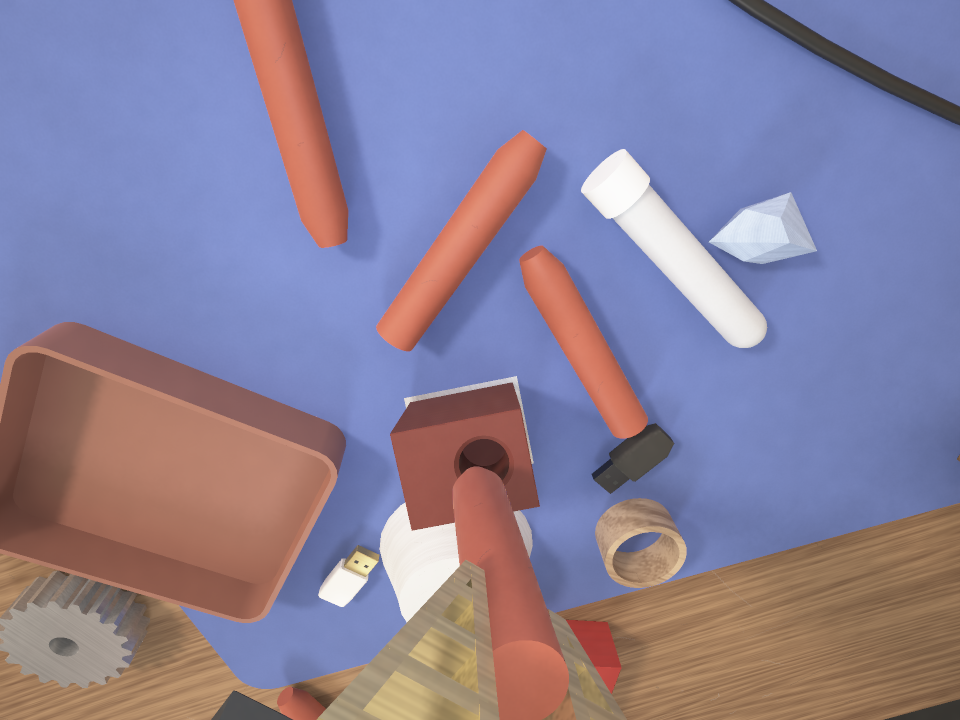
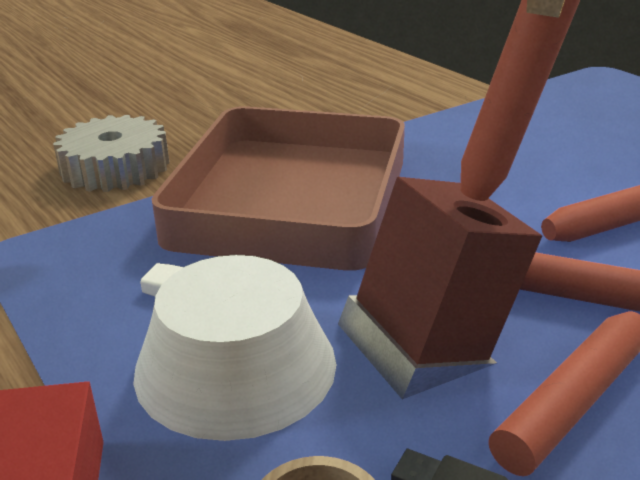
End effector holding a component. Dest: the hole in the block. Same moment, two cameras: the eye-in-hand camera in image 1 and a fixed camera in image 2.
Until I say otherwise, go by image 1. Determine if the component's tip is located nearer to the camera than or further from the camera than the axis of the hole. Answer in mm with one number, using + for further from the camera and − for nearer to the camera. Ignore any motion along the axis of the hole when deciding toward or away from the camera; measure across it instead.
4
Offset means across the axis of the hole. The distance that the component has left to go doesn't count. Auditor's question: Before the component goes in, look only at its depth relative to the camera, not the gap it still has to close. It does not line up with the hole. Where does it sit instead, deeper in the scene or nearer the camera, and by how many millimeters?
Deeper in the scene, 4 mm
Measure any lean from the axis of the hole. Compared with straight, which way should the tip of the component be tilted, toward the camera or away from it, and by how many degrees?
Away from the camera, 3°
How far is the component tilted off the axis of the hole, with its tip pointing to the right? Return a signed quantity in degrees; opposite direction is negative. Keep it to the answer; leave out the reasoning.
-6
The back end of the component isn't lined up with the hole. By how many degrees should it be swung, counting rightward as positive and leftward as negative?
-6°
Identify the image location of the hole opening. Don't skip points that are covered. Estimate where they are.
(484, 464)
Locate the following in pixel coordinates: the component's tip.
(475, 481)
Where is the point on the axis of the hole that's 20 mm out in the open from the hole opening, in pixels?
(484, 486)
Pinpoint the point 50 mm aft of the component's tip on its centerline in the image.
(495, 566)
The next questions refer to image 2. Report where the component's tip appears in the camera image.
(474, 193)
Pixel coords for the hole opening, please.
(480, 212)
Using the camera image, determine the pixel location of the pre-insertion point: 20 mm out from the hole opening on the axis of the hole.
(501, 159)
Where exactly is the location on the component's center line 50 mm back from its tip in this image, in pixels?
(529, 54)
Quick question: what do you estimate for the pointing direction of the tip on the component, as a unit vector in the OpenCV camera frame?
[-0.25, 0.84, 0.49]
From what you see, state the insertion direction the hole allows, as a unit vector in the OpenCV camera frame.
[-0.27, 0.88, 0.38]
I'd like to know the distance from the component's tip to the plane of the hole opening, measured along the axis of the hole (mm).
6 mm
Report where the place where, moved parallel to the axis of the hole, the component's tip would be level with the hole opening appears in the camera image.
(468, 208)
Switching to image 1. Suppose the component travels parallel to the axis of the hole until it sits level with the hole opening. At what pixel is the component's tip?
(476, 475)
